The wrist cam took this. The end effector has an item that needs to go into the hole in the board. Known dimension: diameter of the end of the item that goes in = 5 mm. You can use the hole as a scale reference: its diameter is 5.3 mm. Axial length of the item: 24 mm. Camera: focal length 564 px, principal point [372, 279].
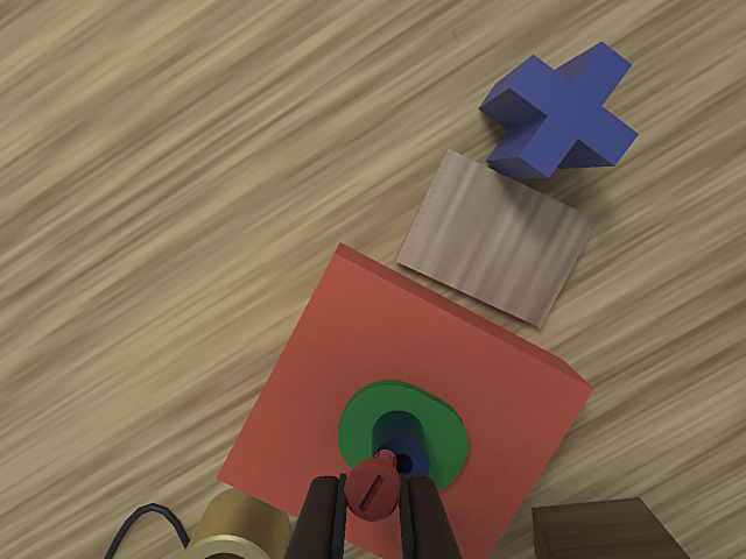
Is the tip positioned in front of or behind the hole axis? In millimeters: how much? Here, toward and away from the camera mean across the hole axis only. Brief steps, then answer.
Tip at [385, 461], hole at [400, 465]
Gap along the axis ≈ 4.6 mm
Pushed straight in, it lands at [384, 450]
Its miss has a component of 15.5 px toward the viewer
Scale that way ≈ 4.26 px/mm
Offset = 15.5 / 4.26 = 3.6 mm
Answer: In front, 3.6 mm

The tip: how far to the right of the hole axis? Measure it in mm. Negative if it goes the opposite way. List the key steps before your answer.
Tip at [385, 461], hole at [400, 465]
Gap along the axis ≈ 4.6 mm
Pushed straight in, it lands at [384, 450]
Its miss has a component of 14.9 px to the left
Scale that way ≈ 4.6 px/mm
Offset = 14.9 / 4.6 = 3.2 mm
Answer: -3.2

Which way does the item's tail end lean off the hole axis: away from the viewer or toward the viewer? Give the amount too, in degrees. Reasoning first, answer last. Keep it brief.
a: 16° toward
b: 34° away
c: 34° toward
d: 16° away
Tip at [385, 461]
20 mm back along its center line: [374, 486]
If it were straight, that would be at [387, 517]
The difference has a component of 29.2 px toward the viewer
At about 5.25 px/mm, that's 29.2 / 5.25 = 5.6 mm
Its tail end leans asin(5.6 / 20) = 16° that way, so its tip points away from the viewer
Answer: a

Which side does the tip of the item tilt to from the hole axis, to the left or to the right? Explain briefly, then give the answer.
Tip at [385, 461]
20 mm back along its center line: [374, 486]
If it were straight, that would be at [387, 517]
The difference has a component of 11.3 px to the left
At about 5.74 px/mm, that's 11.3 / 5.74 = 2.0 mm
Its tail end leans asin(2.0 / 20) = 6° that way, so its tip points to the right
Answer: Right
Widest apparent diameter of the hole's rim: 24 px
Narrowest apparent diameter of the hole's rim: 22 px
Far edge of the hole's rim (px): [401, 476]
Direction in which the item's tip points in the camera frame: [0.12, 0.10, 0.99]
